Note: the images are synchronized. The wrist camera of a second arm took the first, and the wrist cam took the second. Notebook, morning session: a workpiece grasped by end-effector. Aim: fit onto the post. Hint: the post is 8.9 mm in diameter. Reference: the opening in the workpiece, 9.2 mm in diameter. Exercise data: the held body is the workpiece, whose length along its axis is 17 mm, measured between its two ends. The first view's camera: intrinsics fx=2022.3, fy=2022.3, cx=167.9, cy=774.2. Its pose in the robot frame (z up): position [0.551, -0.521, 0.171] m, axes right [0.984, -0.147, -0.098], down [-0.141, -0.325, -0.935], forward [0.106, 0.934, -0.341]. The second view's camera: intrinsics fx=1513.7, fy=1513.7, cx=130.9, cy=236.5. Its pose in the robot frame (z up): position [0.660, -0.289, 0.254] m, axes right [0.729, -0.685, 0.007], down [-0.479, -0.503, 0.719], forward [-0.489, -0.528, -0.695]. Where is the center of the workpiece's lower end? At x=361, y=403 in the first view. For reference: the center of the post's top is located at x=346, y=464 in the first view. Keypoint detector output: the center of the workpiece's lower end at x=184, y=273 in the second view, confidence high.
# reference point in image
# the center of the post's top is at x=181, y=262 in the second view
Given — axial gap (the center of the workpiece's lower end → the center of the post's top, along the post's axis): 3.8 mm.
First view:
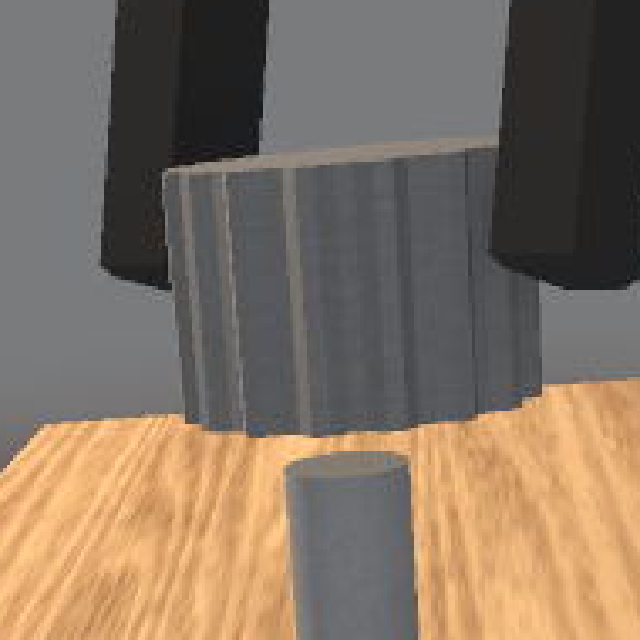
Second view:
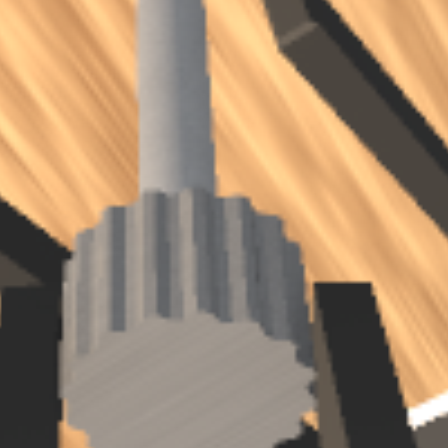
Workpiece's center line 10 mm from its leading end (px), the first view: x=352, y=259
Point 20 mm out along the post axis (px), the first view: x=326, y=171
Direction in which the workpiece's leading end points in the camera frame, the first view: [0.09, 0.94, 0.33]
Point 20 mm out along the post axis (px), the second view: x=187, y=408
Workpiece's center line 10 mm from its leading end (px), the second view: x=186, y=344
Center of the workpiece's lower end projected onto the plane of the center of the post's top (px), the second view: x=182, y=247
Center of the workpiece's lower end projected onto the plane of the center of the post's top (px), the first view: x=364, y=456
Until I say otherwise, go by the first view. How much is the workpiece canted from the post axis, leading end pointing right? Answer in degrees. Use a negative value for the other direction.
0
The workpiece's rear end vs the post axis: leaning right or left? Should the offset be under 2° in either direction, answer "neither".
neither
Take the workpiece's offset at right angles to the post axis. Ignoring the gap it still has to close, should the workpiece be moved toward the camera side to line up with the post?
Yes
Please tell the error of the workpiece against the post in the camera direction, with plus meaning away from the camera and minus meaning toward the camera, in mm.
+2.0 mm
